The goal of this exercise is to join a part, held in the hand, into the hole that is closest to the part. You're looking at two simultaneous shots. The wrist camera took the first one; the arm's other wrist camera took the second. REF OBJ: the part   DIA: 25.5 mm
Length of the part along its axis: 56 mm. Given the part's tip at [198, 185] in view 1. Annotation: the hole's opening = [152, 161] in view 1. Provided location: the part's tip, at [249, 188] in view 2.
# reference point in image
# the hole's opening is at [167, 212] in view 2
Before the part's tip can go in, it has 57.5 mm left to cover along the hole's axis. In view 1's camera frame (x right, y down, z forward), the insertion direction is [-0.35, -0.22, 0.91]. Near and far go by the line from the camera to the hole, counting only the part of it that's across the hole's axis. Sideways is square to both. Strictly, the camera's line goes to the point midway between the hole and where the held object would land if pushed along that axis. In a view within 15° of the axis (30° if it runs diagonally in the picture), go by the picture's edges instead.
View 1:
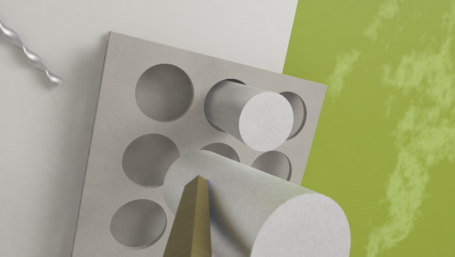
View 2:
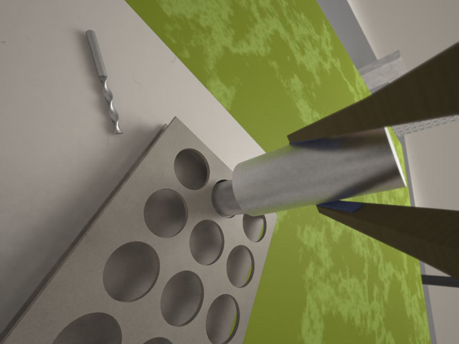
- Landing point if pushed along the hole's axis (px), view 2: [182, 203]
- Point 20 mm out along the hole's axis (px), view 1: [158, 175]
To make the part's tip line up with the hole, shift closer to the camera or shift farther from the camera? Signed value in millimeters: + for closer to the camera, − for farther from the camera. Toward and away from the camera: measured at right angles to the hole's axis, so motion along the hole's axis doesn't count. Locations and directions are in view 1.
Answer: -4.4
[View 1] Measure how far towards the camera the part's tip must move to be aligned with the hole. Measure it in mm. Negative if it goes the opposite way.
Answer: -4.4
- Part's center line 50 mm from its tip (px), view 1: [284, 243]
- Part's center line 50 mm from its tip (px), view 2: [370, 154]
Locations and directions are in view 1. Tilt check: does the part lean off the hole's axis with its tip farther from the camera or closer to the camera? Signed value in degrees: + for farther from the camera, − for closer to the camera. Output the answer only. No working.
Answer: 4
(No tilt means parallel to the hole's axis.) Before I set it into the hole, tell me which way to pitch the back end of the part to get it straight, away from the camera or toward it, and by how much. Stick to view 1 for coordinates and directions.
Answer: Away from the camera by 4°
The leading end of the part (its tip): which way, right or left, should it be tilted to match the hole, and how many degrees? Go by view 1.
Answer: Right, 8°
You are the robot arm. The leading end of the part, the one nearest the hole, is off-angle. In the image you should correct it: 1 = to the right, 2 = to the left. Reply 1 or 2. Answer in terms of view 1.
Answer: 1
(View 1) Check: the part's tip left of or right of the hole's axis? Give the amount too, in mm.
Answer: Right, 10.9 mm
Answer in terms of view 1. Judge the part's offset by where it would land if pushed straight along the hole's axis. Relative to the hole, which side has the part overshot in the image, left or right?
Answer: Right
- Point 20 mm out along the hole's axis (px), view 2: [185, 209]
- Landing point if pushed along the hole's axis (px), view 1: [166, 143]
